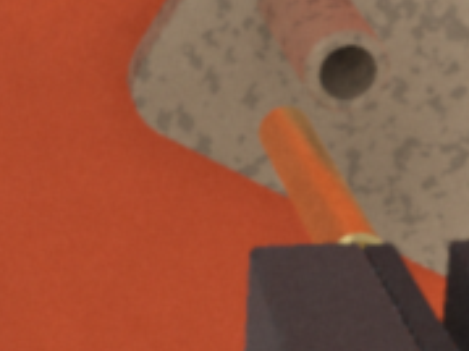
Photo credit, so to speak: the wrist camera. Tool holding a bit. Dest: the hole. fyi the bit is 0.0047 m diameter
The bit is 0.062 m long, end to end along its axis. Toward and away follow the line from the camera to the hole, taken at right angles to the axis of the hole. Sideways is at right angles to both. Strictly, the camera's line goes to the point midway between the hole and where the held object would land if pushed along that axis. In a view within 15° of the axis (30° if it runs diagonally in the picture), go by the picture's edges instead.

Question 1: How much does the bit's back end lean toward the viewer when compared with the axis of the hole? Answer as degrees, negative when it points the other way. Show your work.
Leading end at (283, 128)
20 mm back along its center line: (335, 222)
If it were straight, that would be at (335, 222)
The difference has a component of 0.0 px toward the viewer
At about 10.88 px/mm, that's 0.0 / 10.88 = 0.0 mm
Its back end leans asin(0.0 / 20) = 0° that way
So: 0
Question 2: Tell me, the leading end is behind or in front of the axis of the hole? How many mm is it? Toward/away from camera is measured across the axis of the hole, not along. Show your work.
Leading end at (283, 128), hole at (347, 72)
Gap along the axis ≈ 1.2 mm
Pushed straight in, it lands at (280, 124)
Its miss has a component of 9.2 px away from the viewer
Scale that way ≈ 10.16 px/mm
Offset = 9.2 / 10.16 = 0.9 mm
So: behind, 0.9 mm
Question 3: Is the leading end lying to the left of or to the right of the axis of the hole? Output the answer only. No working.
left
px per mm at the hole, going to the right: 11.5
